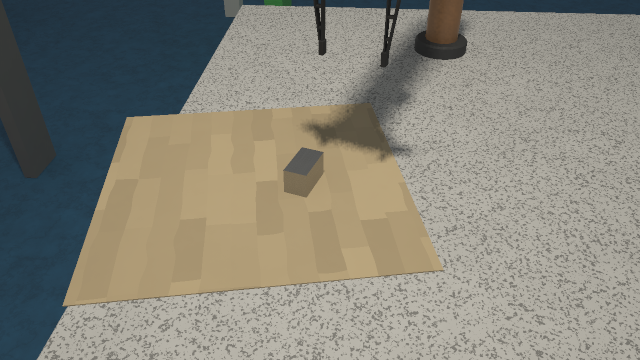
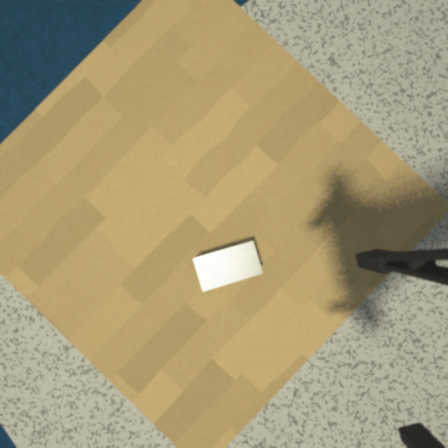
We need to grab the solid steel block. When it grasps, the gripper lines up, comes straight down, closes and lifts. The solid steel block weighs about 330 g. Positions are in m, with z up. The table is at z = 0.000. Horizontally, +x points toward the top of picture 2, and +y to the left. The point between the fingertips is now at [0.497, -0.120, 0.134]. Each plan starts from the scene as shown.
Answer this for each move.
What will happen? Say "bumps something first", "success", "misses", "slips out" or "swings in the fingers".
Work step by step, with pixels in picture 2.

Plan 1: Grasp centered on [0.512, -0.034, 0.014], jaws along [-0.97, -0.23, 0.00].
Open fingertips: [193, 229] and [210, 301]
Their height above the table: 0.014 m
Way in: clear.
The fingers overlap it by 0.016 m from their tips.
Width at the pads: 0.027 m
Once gripped, the pads press on it head-on.
Weight: about 330 g
Center of mass: [227, 263], 0.024 m horizontally from the middle of where it's gripped
The pads can hold that.
Answer: success

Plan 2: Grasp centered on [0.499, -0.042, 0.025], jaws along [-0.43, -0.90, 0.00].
Open fingertips: [174, 265] and [245, 299]
Their height above the table: 0.025 m
Way in: clear.
The fingers overlap it by 0.005 m from their tips.
They meet a corner or a slope.
That's too steep for friction to hold.
Answer: slips out

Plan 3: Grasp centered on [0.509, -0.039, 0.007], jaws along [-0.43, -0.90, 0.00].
Open fingertips: [174, 252] and [240, 283]
Their height above the table: 0.007 m
Way in: clear.
The fingers overlap it by 0.023 m from their tips.
They meet a corner or a slope.
That's too steep for friction to hold.
Answer: slips out
